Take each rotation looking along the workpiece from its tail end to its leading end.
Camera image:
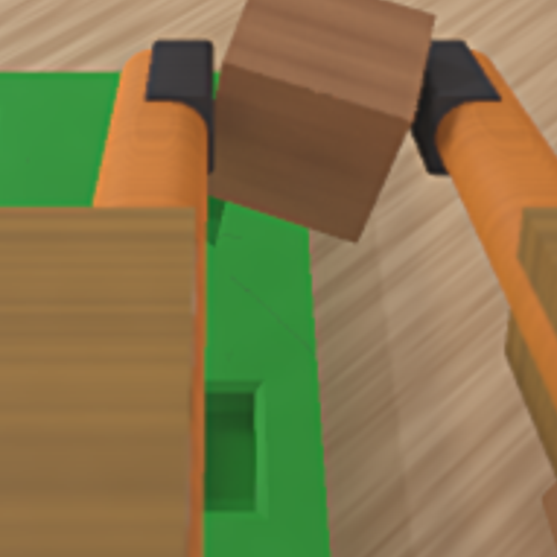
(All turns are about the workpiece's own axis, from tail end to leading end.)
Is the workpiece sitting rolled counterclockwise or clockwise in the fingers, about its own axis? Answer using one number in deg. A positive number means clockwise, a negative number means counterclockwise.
17
